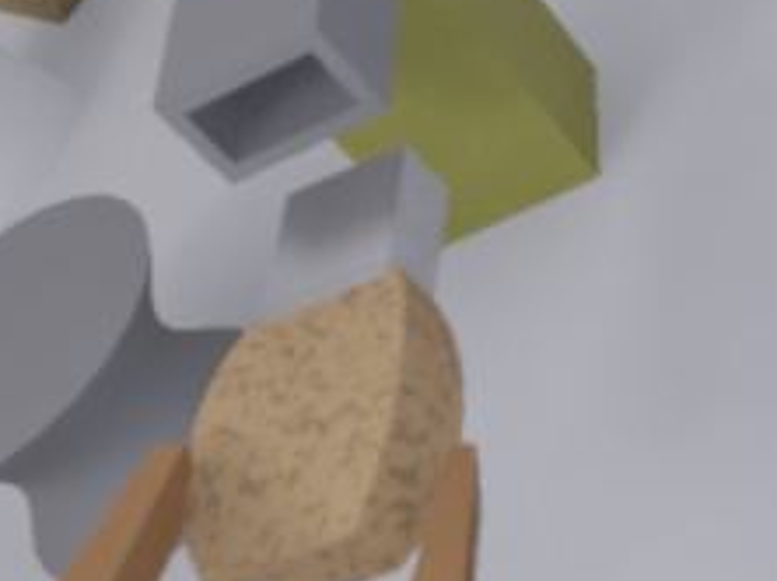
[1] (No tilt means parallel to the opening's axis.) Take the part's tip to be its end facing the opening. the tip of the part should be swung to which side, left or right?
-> left
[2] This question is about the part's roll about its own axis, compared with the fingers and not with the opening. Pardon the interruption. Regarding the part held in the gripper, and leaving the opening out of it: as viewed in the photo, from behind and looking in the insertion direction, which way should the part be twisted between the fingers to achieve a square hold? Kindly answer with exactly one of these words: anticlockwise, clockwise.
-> clockwise
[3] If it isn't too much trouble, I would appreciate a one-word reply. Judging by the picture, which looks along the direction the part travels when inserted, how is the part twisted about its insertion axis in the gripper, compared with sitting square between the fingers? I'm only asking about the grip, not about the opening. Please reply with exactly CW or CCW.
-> CCW
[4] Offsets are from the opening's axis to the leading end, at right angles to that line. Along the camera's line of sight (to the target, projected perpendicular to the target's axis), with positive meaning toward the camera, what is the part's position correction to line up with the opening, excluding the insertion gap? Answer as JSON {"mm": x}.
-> {"mm": 2.3}
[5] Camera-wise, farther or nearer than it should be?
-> Farther
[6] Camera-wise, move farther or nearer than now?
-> Nearer
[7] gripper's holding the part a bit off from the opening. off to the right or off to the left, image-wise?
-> to the right
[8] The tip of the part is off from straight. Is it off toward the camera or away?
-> toward
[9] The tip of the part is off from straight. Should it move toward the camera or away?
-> away
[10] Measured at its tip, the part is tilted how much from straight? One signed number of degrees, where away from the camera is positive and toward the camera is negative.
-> -3°
